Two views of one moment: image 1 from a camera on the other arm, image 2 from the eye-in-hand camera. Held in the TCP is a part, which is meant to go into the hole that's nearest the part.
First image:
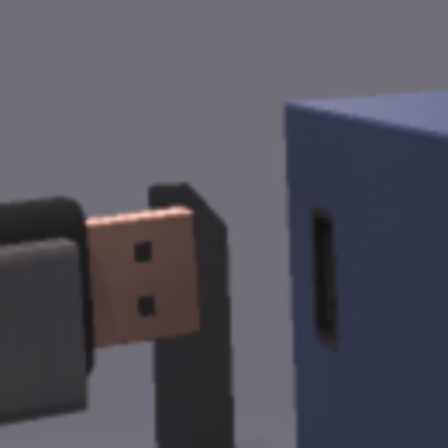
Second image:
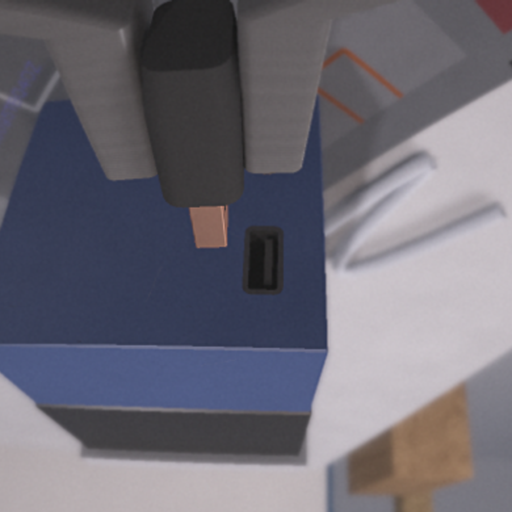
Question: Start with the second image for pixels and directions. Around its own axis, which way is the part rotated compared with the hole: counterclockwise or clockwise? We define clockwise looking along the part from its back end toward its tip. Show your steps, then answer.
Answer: Across its tip, its midline runs from (197, 216) to (227, 215)
Matched to the hole, that would run from (197, 216) to (227, 216)
So it's rolled about 2° counterclockwise
=> counterclockwise

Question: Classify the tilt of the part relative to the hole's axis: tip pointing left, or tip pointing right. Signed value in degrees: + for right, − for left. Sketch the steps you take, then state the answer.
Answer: Tip at (212, 216)
30 mm back along its center line: (192, 50)
If it were straight, that would be at (196, 54)
The difference has a component of 4.1 px left
At about 9.28 px/mm, that's 4.1 / 9.28 = 0.4 mm
Its back end leans asin(0.4 / 30) = 1° that way, so its tip points right
=> 1

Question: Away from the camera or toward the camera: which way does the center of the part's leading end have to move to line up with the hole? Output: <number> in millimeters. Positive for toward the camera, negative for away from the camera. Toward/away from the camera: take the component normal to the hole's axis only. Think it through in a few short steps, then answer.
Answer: The second image: tip at (212, 216), hole at (263, 259)
The first image: tip at (191, 269), hole at (324, 277)
Let g be the gap along the axis, d the offset away from the second image's camera, and s the offset to the right in the second image
s ≈ -7.9 mm
In the second image it looks 6.4 mm out along the axis: 0.53 g + 0.84 d + 0.06 s = 6.4
In the first image it looks 13.5 mm out along the axis: 0.94 g + 0.03 d + 0.34 s = 13.5
Solving: g = 17.3 mm, d = -2.7 mm
=> -2.7

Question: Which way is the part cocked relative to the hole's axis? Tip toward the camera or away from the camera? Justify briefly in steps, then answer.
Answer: If it were straight, the part would be seen about 37° from end-on
It's seen about 39° from end-on
Its back end leans 39 - 37 = 2° away from the camera, so its tip points toward the camera
=> toward

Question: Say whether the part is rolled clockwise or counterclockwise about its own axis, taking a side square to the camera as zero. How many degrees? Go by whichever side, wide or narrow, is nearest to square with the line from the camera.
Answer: clockwise, 8°
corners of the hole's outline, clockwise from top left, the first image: (313, 213), (330, 219), (335, 341), (318, 333)
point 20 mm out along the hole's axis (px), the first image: (146, 295)
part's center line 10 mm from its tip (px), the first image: (97, 282)
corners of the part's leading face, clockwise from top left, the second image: (199, 187), (228, 185), (227, 247), (195, 248)
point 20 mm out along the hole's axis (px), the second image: (264, 188)
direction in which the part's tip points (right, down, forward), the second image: [-0.02, 0.37, 0.93]
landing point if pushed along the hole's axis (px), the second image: (219, 274)
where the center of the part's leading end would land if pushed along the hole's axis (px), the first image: (348, 253)

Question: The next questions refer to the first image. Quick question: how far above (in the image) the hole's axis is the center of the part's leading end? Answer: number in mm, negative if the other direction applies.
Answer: 2.1

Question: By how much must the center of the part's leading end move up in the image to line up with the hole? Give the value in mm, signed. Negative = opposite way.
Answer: -2.1
